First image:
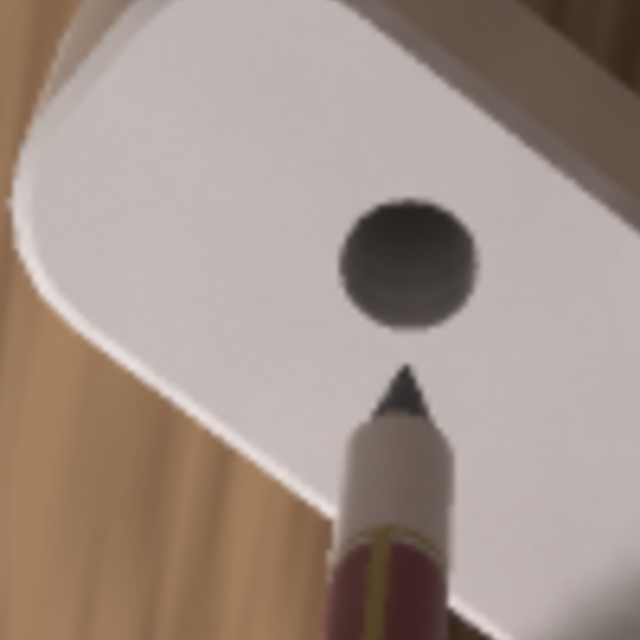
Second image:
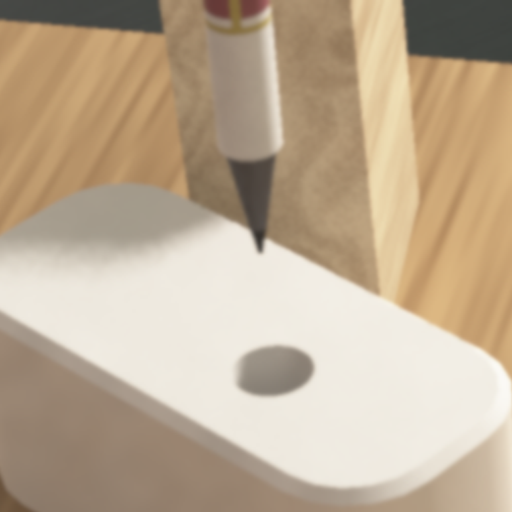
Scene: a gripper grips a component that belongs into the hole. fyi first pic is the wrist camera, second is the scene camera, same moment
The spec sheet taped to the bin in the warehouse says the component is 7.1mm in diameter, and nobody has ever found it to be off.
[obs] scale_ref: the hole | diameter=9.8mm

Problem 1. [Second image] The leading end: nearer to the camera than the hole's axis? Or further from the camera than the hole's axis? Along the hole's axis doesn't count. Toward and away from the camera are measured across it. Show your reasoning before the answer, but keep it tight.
The second image: leading end at [260, 252], hole at [272, 370]
The first image: leading end at [405, 370], hole at [409, 265]
Let g be the gap along the axis, d the offset away from the second image's camera, and s the offset to the right in the second image
s ≈ 0.4 mm
In the second image it looks 13.5 mm out along the axis: 0.79 g + 0.61 d = 13.5
In the first image it looks 7.0 mm out along the axis: 0.34 g + 0.92 d + 0.21 s = 7.0
Solving: g = 15.8 mm, d = 1.7 mm
Final answer: further

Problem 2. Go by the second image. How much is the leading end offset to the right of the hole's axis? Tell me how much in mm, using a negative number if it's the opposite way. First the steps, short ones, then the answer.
Leading end at [260, 252], hole at [272, 370]
Gap along the axis ≈ 15.9 mm
Pushed straight in, it lands at [274, 361]
Its miss has a component of 3.0 px to the right
Scale that way ≈ 8.6 px/mm
Offset = 3.0 / 8.6 = 0.3 mm
Final answer: 0.3

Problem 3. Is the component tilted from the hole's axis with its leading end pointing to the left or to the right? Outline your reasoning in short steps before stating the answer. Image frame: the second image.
Leading end at [260, 252]
30 mm back along its center line: [238, 20]
If it were straight, that would be at [231, 26]
The difference has a component of 8.0 px to the right
At about 9.36 px/mm, that's 8.0 / 9.36 = 0.9 mm
Its rear end leans asin(0.9 / 30) = 2° that way, so its leading end points to the left
Final answer: left

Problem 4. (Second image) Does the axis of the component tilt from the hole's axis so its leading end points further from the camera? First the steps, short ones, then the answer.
If it were straight, the component would be seen about 54° from end-on
It's seen about 57° from end-on
Its rear end leans 57 - 54 = 3° further from the camera, so its leading end points nearer to the camera
Final answer: no
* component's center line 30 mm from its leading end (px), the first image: [388, 578]
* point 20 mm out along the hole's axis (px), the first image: [405, 369]
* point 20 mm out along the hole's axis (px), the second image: [254, 231]
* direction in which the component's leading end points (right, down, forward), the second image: [-0.01, 0.79, 0.61]
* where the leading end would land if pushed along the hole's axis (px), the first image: [408, 287]

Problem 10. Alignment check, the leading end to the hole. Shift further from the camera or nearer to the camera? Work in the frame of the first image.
nearer

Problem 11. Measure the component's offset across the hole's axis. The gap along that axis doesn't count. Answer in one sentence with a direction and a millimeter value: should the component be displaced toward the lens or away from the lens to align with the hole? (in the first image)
It should be displaced 1.7 mm toward the lens.
